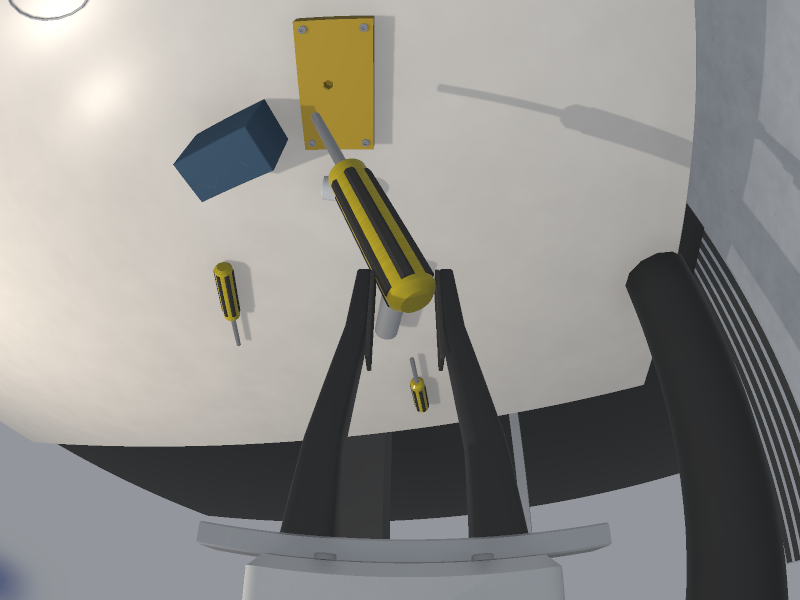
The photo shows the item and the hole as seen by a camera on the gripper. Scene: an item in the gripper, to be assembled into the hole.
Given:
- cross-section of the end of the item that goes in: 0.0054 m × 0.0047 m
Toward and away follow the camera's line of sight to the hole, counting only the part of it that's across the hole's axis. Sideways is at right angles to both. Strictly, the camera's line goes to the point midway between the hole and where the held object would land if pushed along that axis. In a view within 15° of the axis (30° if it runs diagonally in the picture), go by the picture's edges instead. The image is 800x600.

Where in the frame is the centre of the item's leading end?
[315, 116]
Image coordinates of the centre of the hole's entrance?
[328, 85]
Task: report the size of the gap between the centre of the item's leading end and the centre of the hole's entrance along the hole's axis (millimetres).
48.0 mm
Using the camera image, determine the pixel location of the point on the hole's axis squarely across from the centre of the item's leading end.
[315, 115]
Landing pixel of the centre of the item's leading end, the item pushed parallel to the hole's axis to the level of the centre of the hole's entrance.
[328, 85]
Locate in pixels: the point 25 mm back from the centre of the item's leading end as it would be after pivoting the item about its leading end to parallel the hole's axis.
[306, 137]
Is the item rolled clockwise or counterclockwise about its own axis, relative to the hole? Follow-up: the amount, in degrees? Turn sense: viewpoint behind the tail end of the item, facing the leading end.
Can't tell exactly from this view: probably between 19 degrees clockwise and 11 degrees counterclockwise. A closer look or another angle would help.
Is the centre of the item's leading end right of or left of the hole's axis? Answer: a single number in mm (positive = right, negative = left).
+0.1
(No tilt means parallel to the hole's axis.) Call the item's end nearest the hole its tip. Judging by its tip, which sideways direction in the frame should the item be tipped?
Right
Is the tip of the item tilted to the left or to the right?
The tip is tilted to the left.
